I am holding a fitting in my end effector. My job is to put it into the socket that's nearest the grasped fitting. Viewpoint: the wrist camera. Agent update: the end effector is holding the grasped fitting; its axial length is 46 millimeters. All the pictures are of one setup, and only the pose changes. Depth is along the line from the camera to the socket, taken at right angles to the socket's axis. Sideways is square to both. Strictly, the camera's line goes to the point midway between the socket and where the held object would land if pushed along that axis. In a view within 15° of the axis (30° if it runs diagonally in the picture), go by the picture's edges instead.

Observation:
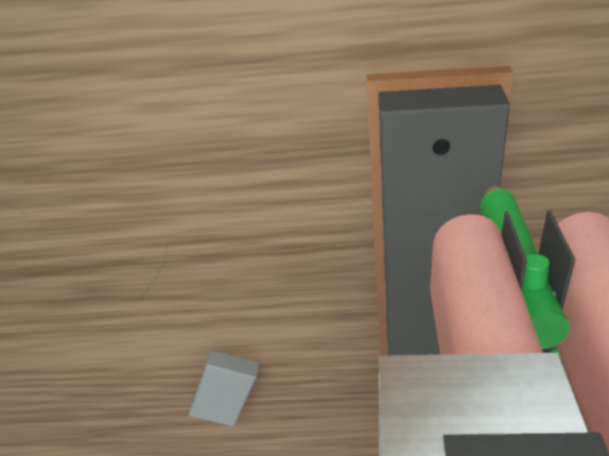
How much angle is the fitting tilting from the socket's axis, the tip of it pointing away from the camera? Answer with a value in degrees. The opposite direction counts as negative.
+2

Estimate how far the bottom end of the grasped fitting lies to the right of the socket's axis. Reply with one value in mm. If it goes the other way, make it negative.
+8.8

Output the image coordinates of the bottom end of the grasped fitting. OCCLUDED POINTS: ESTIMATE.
(493, 193)

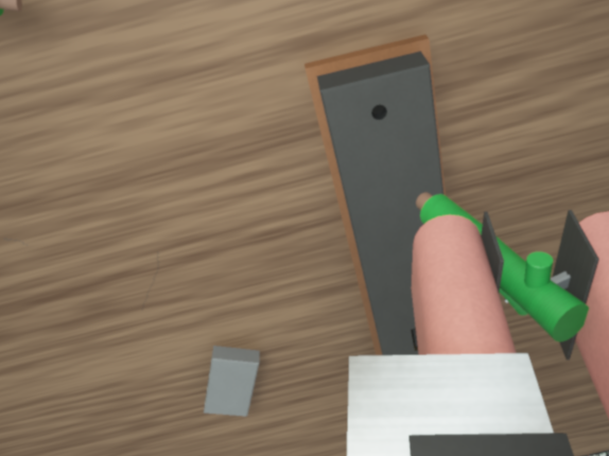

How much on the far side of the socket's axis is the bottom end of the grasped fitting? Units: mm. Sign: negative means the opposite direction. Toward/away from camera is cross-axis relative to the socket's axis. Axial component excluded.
+0.9

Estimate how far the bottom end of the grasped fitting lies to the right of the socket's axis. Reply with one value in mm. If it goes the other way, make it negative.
+2.0

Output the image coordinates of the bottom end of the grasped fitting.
(423, 200)

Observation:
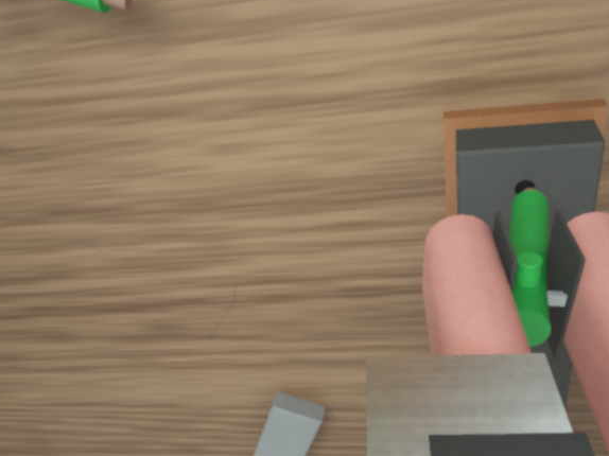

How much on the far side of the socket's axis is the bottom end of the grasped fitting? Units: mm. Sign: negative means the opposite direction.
-0.7

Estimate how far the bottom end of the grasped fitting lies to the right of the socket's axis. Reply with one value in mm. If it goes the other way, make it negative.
+0.8

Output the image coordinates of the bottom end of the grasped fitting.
(530, 195)

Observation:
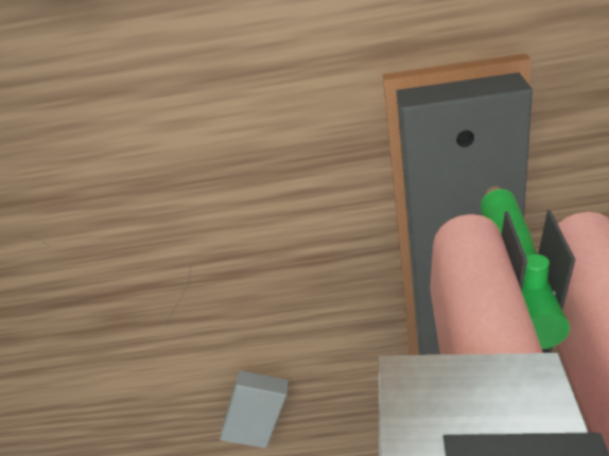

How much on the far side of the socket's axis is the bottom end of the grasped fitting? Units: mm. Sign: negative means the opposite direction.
+4.3

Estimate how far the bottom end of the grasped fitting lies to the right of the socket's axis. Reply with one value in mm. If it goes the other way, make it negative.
+0.8

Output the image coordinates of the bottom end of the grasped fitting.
(493, 193)

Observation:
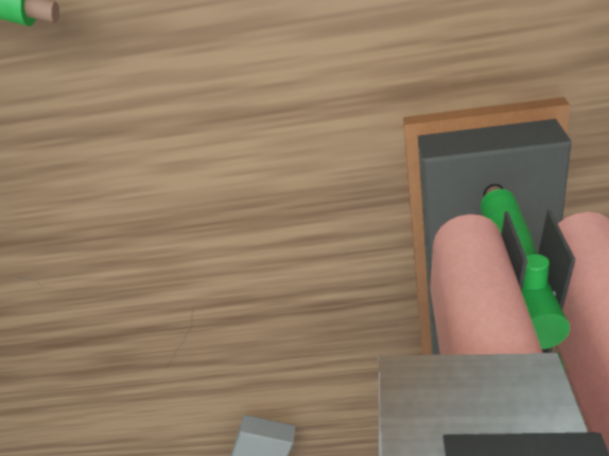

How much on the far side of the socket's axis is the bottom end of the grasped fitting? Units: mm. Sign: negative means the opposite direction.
0.0

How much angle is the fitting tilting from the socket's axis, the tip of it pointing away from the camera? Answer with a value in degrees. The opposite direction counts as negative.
0

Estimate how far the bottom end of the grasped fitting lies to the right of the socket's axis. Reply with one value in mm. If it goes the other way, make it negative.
0.0

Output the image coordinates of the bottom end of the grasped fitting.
(493, 193)

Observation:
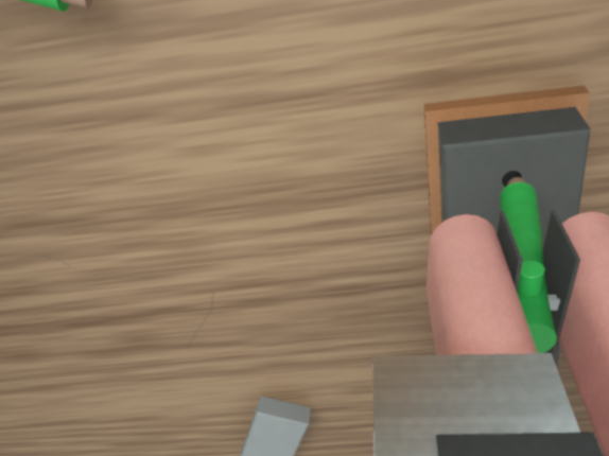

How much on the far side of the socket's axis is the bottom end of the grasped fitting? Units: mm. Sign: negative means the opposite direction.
-1.1

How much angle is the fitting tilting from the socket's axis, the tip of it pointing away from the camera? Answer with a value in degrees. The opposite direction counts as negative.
-1

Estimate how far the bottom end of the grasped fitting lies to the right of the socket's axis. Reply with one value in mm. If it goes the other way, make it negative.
+0.6

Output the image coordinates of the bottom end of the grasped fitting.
(516, 184)

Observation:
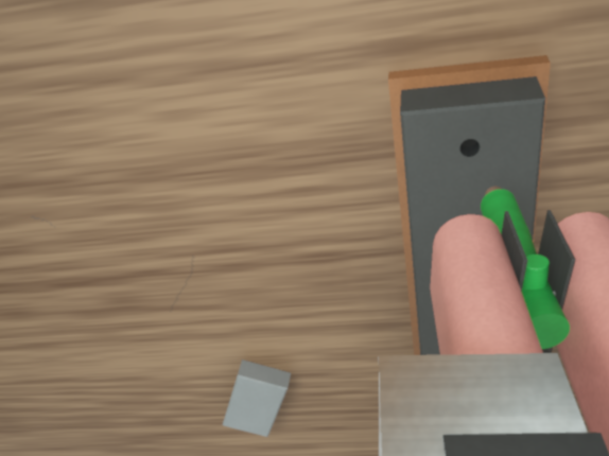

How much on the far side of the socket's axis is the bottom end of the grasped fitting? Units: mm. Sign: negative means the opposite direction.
+6.7

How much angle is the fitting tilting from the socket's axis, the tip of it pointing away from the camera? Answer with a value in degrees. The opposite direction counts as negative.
+2

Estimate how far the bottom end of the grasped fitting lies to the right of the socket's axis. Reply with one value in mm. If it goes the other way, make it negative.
+3.6

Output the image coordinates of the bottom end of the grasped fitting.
(493, 193)

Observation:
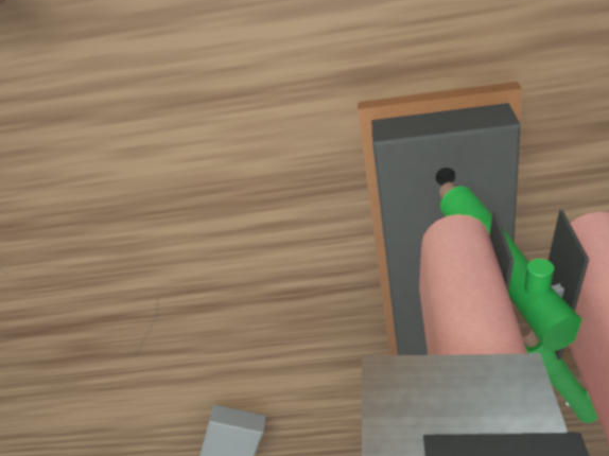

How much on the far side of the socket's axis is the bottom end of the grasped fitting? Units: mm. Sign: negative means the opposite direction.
+1.0

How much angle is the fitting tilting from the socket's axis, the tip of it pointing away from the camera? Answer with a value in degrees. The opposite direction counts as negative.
-10

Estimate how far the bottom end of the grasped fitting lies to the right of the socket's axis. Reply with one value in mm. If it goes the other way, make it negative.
-0.3

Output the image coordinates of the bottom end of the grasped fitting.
(447, 190)
